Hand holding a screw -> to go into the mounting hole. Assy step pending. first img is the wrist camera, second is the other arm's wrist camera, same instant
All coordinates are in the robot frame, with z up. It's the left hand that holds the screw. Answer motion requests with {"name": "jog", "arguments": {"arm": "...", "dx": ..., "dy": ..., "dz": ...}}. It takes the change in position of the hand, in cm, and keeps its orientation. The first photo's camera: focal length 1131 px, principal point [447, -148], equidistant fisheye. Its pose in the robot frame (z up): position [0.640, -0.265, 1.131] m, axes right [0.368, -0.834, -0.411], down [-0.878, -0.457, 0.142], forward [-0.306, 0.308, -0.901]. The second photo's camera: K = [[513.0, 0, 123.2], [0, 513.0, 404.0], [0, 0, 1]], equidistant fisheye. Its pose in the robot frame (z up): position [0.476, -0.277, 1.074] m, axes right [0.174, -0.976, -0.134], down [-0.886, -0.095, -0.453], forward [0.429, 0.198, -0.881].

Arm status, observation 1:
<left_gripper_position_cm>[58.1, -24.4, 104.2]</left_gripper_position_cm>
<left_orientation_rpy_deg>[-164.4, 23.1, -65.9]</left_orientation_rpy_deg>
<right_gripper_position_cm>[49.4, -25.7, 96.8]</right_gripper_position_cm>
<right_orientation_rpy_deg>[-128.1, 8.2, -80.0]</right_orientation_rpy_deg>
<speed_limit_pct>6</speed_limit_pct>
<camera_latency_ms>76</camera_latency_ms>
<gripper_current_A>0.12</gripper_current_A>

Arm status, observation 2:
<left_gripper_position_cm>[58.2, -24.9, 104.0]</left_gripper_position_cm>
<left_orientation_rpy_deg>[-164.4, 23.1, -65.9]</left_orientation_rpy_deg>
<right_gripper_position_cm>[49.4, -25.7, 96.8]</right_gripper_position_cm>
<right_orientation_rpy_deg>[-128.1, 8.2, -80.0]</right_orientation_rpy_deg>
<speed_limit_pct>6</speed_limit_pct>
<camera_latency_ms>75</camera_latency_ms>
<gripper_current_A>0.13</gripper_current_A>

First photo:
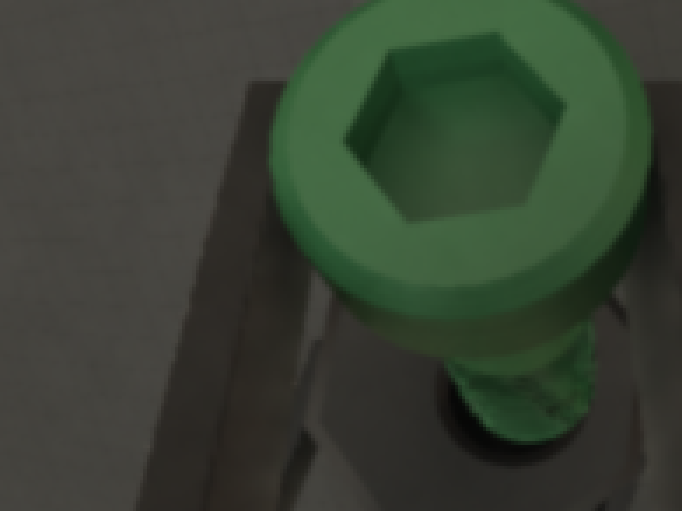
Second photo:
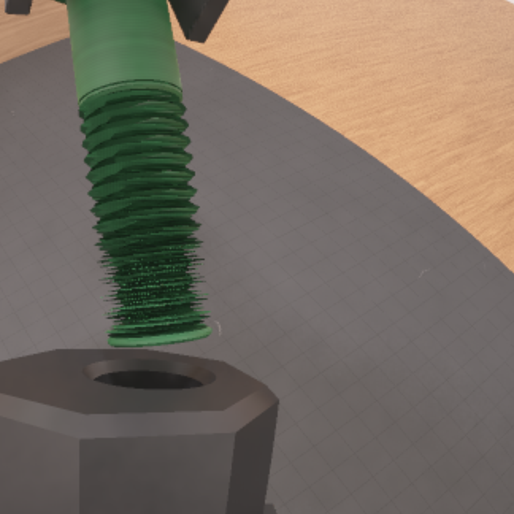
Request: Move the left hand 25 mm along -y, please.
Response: {"name": "jog", "arguments": {"arm": "left", "dx": 0.0, "dy": -2.5, "dz": 0.0}}
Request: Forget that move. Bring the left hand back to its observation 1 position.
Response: {"name": "jog", "arguments": {"arm": "left", "dx": -0.1, "dy": 0.5, "dz": 0.2}}
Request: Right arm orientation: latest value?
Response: [-128.1, 8.2, -80.0]
